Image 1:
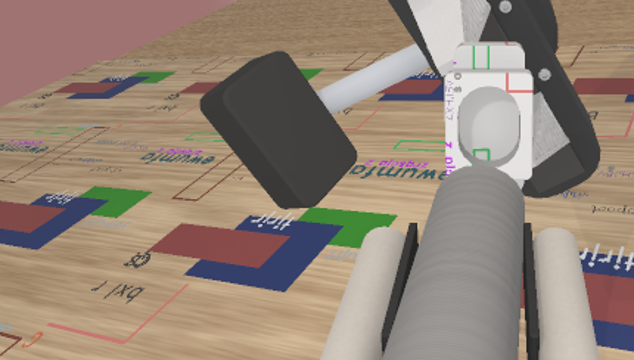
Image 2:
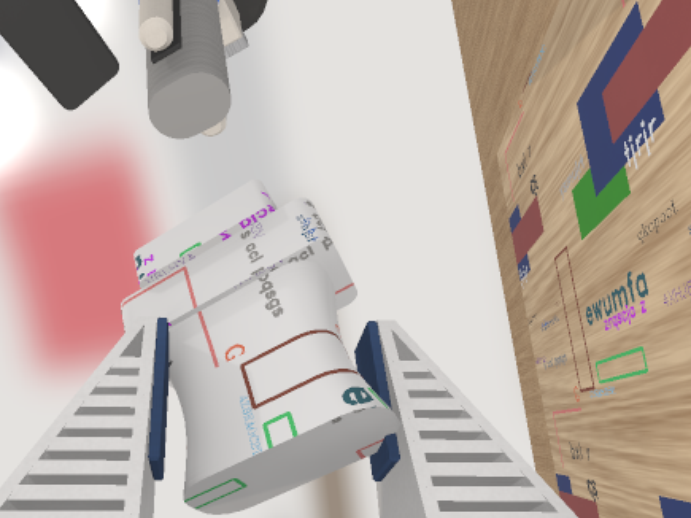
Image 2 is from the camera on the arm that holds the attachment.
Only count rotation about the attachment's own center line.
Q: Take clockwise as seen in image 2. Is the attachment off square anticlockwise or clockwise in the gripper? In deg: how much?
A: Anticlockwise, 30 deg

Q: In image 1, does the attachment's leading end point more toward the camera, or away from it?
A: Toward

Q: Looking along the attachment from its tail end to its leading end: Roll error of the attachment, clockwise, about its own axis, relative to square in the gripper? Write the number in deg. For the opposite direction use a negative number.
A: -30
